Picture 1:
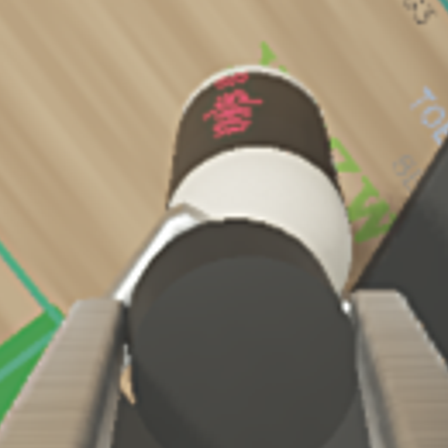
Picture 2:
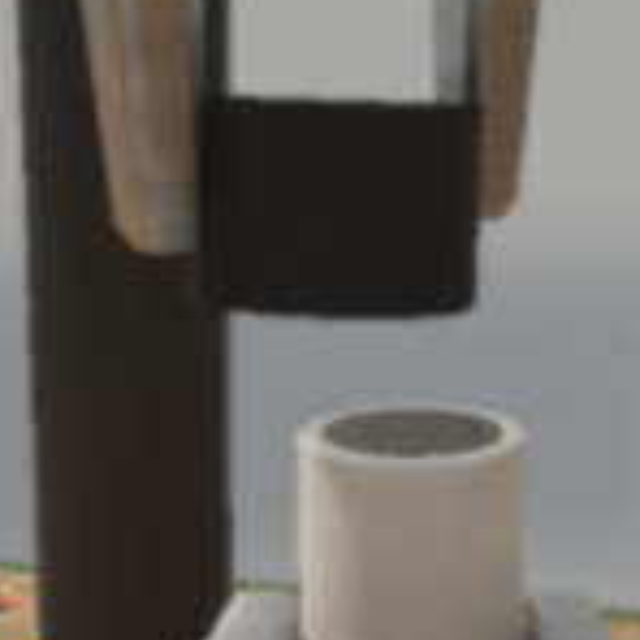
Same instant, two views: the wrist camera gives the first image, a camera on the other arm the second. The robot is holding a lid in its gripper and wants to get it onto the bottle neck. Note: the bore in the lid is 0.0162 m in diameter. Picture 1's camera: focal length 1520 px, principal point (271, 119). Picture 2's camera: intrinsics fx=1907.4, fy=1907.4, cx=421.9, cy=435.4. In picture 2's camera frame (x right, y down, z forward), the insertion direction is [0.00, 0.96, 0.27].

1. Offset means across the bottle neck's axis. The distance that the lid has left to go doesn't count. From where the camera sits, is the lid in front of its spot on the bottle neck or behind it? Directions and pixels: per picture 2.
behind
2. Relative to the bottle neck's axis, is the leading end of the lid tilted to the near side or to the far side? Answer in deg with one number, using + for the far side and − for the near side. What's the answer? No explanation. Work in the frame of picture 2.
-5.6
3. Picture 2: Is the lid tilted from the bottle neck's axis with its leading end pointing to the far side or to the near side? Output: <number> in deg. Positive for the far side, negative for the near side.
-5.6
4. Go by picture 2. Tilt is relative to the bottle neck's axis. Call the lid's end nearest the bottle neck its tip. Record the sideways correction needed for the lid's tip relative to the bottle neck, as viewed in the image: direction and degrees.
Right, 2.1°
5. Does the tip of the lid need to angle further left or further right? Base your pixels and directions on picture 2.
Further right
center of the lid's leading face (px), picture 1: (232, 318)
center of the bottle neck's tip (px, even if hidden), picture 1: (261, 341)
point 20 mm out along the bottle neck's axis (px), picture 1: (265, 432)
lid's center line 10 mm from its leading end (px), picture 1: (241, 353)
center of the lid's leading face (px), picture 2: (333, 304)
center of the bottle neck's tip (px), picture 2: (412, 431)
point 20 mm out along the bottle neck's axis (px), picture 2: (411, 133)
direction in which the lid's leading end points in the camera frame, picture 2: [-0.03, 0.98, 0.17]
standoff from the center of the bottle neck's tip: 8.1 mm
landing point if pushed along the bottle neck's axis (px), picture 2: (335, 418)
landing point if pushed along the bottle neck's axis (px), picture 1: (232, 287)
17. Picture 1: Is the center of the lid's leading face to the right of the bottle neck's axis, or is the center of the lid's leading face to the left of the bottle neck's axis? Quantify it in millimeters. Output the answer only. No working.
2.7 mm left
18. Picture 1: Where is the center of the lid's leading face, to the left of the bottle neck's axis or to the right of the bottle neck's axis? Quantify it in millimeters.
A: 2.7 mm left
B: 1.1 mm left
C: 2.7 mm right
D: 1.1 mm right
A
